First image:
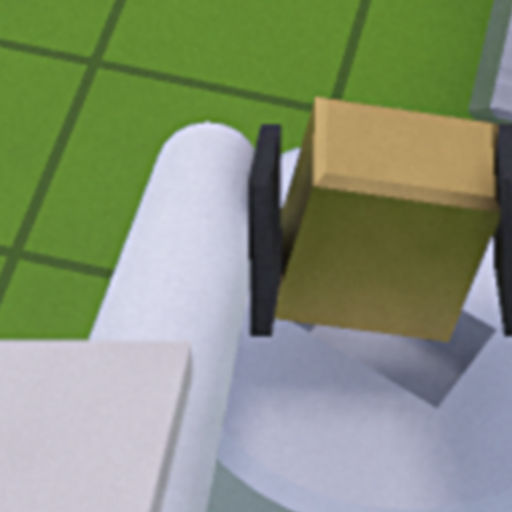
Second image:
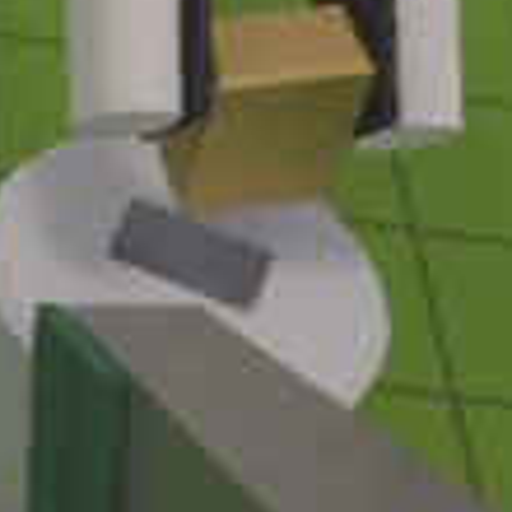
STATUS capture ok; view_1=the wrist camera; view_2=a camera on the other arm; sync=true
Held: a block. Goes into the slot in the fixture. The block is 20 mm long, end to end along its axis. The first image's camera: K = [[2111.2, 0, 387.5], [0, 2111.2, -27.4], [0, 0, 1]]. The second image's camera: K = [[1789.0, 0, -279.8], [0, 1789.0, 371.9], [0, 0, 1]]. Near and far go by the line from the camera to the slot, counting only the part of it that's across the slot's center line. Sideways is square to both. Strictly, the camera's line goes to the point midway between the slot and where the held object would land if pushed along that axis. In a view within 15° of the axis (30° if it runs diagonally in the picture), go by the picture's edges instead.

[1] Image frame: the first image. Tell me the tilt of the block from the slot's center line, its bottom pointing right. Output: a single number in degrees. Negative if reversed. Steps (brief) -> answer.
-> Bottom at [358, 291]
20 mm back along its center line: [409, 150]
If it were straight, that would be at [374, 151]
The difference has a component of 34.4 px right
At about 11.92 px/mm, that's 34.4 / 11.92 = 2.9 mm
Its upper end leans asin(2.9 / 20) = 8° that way, so its bottom points left
Answer: -8
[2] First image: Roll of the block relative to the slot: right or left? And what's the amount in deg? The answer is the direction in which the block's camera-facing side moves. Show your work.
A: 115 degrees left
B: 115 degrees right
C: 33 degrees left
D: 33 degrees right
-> Across its bottom, its midline runs from [280, 281] to [436, 302]
Matched to the slot, that would run from [294, 248] to [424, 335]
So it's rolled about 33° right
Answer: D
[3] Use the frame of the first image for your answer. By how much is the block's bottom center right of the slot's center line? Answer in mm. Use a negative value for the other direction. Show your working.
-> Bottom at [358, 291], slot at [391, 323]
Gap along the axis ≈ 8.8 mm
Pushed straight in, it lands at [352, 346]
Its miss has a component of 35.5 px left
Scale that way ≈ 10.64 px/mm
Offset = 35.5 / 10.64 = 3.3 mm
Answer: -3.3
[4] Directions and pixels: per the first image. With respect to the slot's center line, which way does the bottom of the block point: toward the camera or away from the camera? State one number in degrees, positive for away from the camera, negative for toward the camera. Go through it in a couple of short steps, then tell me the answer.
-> If it were straight, the block would be seen about 36° from end-on
It's seen about 39° from end-on
Its upper end leans 39 - 36 = 3° away from the camera, so its bottom points toward the camera
Answer: -3
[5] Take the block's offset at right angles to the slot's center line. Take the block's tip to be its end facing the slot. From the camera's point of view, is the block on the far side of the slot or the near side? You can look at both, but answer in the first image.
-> The near side
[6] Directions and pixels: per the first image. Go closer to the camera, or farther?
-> Farther.
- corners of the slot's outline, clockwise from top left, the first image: [348, 243], [497, 329], [437, 408], [285, 317]
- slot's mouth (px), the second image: [191, 254]
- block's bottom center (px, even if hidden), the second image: [240, 179]
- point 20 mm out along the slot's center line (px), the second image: [252, 122]
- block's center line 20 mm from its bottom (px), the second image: [281, 42]
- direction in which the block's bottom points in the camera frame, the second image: [0.03, 0.60, 0.80]
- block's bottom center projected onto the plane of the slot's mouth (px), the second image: [214, 235]
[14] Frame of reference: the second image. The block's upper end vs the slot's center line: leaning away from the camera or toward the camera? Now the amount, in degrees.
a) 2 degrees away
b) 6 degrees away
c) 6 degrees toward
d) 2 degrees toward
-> c
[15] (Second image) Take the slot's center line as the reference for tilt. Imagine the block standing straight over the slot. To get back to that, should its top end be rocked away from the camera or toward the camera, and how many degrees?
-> Away from the camera, 6 degrees.
